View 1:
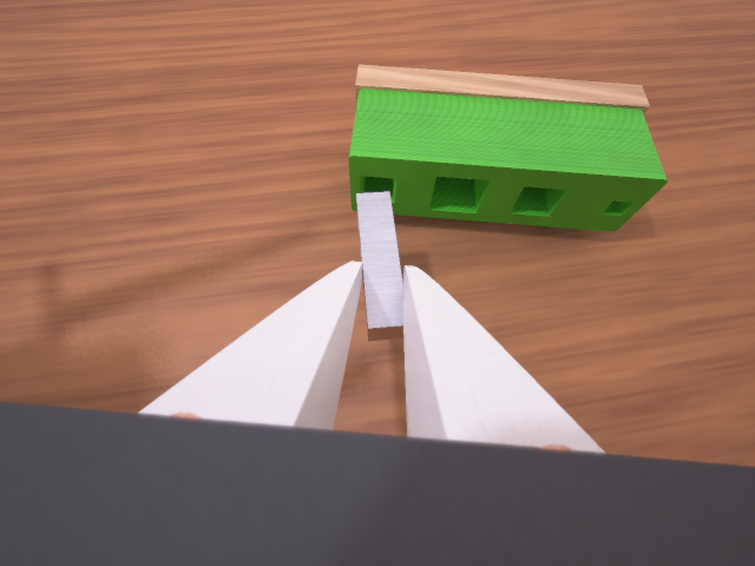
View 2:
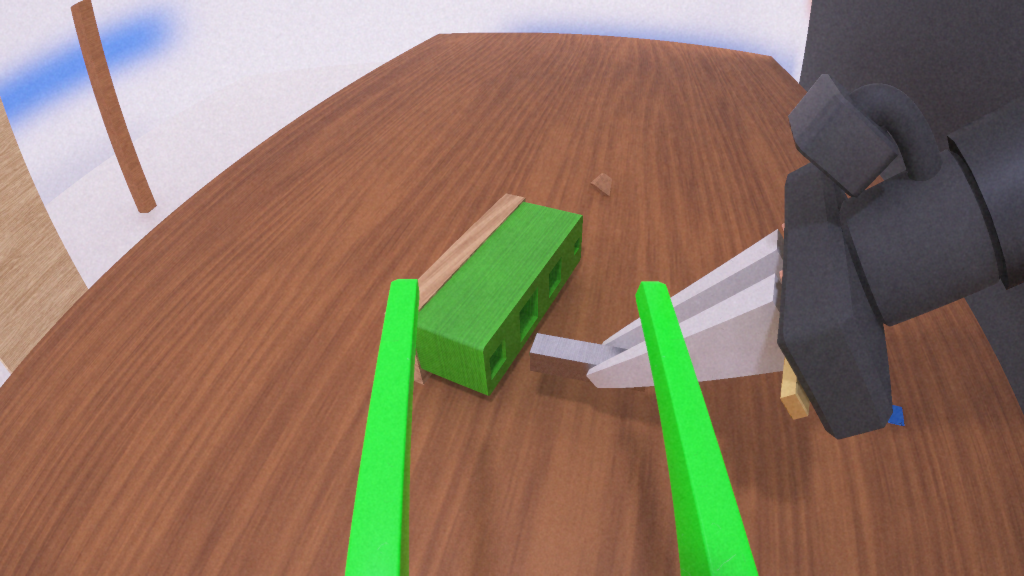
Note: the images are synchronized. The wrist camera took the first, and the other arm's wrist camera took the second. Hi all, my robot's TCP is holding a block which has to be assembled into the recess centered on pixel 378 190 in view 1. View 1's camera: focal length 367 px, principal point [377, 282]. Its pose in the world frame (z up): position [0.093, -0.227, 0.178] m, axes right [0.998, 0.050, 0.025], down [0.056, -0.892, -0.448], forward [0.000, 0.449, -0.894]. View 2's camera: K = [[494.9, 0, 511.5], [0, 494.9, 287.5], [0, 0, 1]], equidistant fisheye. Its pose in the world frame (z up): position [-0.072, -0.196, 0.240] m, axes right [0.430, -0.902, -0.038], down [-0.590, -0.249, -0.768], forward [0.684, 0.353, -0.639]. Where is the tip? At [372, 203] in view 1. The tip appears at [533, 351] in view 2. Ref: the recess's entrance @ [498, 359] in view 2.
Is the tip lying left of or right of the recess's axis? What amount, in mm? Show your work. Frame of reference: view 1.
Tip at [372, 203], recess at [378, 190]
Gap along the axis ≈ 22.7 mm
Pushed straight in, it lands at [376, 164]
Its miss has a component of 3.9 px left
Scale that way ≈ 2.04 px/mm
Offset = 3.9 / 2.04 = 1.9 mm
=> Left, 1.9 mm
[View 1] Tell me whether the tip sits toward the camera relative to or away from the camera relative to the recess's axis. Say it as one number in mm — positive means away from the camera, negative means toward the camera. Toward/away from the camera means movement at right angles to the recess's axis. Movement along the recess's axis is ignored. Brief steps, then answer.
View 1: tip at [372, 203], recess at [378, 190]
View 2: tip at [533, 351], recess at [498, 359]
Let g be the gap along the axis, d the offset away from view 1's camera, and s the offset to the right in view 1
s ≈ -1.9 mm
In view 1 it looks 5.9 mm out along the axis: 0.76 g + 0.65 d = 5.9
In view 2 it looks -9.7 mm across the axis (down is positive): 0.65 d - 0.76 s = -9.7
Solving: g = 22.4 mm, d = -17.1 mm
=> -17.1
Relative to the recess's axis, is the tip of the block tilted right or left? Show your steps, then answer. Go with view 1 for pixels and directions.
Tip at [372, 203]
50 mm back along its center line: [384, 307]
If it were straight, that would be at [361, 307]
The difference has a component of 22.7 px right
At about 2.63 px/mm, that's 22.7 / 2.63 = 8.6 mm
Its rear end leans asin(8.6 / 50) = 10° that way, so its tip points left
=> Left
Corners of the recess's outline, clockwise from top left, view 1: [363, 178], [393, 180], [392, 200], [363, 198]
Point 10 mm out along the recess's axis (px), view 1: [376, 205]
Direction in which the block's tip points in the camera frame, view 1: [-0.10, -0.89, 0.45]
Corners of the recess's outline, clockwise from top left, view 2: [503, 341], [505, 358], [492, 376], [490, 359]
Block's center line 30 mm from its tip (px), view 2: [589, 362]
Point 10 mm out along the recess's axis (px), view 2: [514, 364]
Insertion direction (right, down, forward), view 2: [-0.89, -0.27, 0.37]
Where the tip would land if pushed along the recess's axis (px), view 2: [495, 338]
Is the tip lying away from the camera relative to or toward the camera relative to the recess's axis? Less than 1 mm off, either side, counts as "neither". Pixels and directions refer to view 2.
Toward
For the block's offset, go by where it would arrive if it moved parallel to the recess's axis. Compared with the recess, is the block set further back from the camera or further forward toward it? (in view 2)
Further forward
